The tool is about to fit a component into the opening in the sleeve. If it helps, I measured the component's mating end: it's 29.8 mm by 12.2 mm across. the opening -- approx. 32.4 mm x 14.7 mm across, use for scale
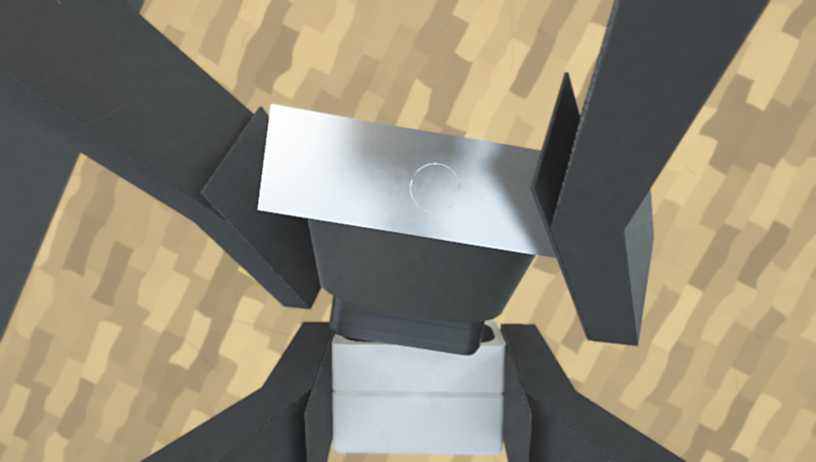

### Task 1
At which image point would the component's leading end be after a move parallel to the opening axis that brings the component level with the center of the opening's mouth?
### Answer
(403, 347)
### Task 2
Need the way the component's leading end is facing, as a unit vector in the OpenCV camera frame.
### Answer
[-0.16, 0.98, 0.14]
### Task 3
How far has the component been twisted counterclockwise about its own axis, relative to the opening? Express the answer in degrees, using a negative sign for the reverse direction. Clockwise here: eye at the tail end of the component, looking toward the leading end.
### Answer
1
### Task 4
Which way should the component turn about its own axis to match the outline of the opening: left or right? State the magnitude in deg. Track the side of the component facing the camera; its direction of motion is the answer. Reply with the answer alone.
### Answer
left, 1 degree
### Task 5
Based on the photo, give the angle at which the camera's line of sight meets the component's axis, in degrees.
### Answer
72 degrees
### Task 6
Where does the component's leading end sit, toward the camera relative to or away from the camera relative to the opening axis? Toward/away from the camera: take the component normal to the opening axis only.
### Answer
toward
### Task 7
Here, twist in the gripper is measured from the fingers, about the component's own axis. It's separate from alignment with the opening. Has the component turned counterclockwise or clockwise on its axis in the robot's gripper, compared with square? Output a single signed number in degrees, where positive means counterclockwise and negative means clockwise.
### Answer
31
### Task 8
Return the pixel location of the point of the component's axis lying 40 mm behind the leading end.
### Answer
(437, 135)
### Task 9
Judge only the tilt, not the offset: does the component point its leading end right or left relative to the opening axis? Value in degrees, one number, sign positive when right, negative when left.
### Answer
-9
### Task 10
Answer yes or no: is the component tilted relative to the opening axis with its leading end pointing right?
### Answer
no
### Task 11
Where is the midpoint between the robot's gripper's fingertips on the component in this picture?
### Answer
(448, 275)
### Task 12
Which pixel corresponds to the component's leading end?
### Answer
(403, 336)
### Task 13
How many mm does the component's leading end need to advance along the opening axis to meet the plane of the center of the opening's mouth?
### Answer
2.4 mm
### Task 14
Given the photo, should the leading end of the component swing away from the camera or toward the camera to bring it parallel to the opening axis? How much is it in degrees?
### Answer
0 degrees
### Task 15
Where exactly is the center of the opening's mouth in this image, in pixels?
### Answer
(418, 331)
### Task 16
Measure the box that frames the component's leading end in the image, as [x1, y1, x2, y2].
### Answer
[332, 318, 474, 355]
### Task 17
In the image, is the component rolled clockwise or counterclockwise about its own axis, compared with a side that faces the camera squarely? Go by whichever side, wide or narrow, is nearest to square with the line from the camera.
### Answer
counterclockwise
